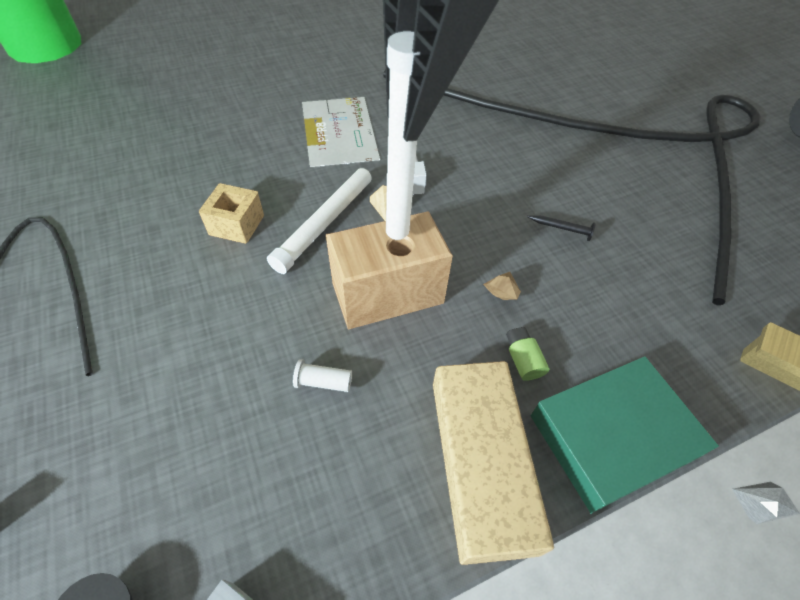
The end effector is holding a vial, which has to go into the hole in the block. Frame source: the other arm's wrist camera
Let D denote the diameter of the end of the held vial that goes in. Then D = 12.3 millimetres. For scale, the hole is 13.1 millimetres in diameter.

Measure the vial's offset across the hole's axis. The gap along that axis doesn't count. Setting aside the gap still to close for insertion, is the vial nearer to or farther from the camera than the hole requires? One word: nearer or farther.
farther
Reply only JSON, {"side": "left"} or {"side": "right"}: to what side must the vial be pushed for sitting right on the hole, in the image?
{"side": "right"}
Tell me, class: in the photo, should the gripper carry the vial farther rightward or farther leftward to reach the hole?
It should carry it farther rightward.
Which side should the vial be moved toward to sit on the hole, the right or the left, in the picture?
right
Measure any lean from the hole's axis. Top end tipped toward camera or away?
toward
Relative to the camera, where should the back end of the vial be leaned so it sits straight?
Away from the camera
